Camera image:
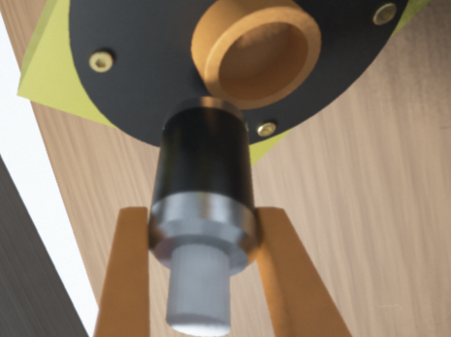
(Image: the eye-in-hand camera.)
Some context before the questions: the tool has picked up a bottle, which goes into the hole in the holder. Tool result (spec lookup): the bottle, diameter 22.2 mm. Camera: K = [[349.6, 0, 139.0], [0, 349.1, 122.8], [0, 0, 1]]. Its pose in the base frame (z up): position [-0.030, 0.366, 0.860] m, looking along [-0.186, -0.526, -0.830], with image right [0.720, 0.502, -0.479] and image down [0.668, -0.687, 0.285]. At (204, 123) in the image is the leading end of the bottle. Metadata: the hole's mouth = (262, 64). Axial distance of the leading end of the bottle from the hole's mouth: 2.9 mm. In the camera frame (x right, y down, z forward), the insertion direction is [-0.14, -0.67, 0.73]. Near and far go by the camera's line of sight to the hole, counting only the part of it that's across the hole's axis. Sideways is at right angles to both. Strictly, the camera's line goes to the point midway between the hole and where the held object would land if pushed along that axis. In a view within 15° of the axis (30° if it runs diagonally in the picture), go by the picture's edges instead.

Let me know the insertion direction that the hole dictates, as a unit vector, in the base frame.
[-0.69, 0.00, -0.73]
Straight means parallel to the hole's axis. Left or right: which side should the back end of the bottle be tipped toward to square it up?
Right
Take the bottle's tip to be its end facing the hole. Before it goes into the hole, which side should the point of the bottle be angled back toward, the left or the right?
It should be angled back toward the left.
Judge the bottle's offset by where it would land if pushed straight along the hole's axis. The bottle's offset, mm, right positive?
-20.3 mm
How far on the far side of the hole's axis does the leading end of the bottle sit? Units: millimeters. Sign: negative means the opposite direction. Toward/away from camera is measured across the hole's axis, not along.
+6.2
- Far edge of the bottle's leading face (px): (217, 144)
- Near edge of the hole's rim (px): (248, 30)
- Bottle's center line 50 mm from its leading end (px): (197, 321)
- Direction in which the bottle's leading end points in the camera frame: [0.16, -0.68, 0.71]
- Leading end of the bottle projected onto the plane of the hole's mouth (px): (201, 116)
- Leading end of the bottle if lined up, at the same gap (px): (267, 70)
